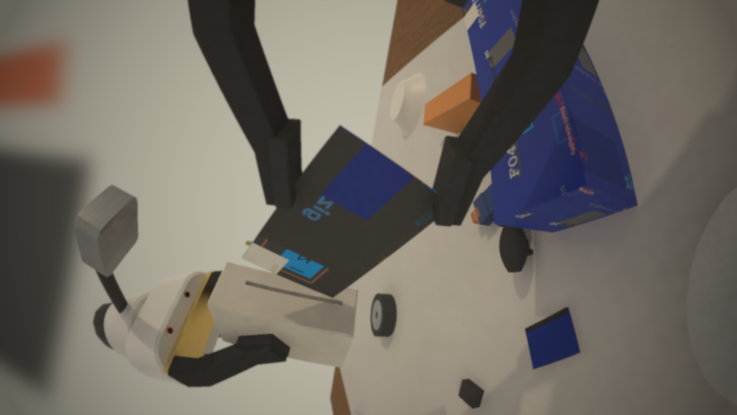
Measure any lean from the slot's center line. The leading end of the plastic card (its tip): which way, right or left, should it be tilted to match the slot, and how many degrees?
Right, 26°
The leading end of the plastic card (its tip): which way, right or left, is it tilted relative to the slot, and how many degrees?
Left, 26°
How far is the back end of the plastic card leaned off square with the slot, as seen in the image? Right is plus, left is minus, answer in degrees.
26°
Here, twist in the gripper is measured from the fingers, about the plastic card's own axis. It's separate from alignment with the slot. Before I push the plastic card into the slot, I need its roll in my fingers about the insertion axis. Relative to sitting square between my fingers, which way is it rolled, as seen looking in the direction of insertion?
Counterclockwise
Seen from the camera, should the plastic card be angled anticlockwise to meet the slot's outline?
No
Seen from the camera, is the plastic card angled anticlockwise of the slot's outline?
Yes
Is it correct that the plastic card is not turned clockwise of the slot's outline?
Yes
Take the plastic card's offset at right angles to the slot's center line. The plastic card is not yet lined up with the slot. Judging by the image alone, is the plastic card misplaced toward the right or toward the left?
Toward the left
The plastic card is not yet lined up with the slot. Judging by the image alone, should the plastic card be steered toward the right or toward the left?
Toward the right
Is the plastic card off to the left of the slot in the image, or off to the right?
It's off to the left.
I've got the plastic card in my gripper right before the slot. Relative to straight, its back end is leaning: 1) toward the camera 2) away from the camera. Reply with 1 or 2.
1
